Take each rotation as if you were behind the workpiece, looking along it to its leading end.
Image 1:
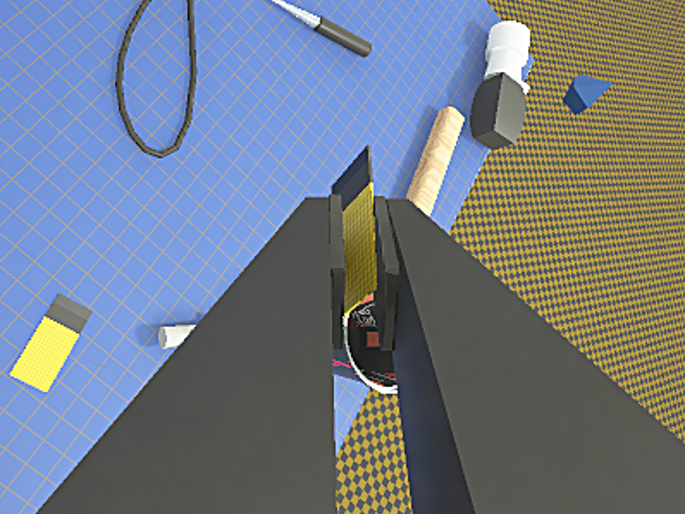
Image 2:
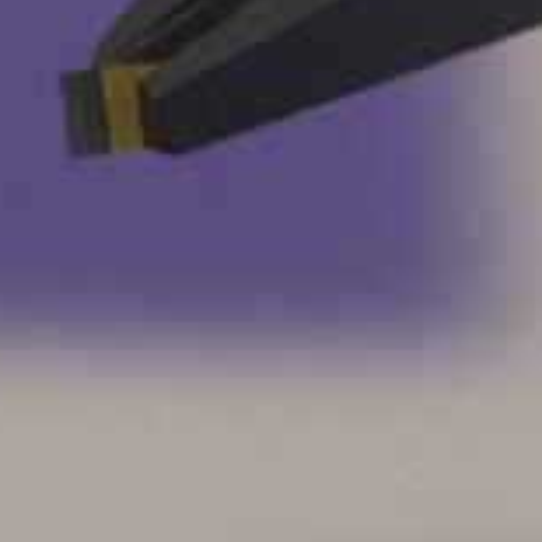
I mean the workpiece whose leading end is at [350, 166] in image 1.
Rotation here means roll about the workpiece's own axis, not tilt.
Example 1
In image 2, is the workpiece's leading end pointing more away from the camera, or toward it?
toward
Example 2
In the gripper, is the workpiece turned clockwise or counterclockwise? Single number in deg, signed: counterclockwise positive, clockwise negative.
-28
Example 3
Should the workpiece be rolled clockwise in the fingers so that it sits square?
no
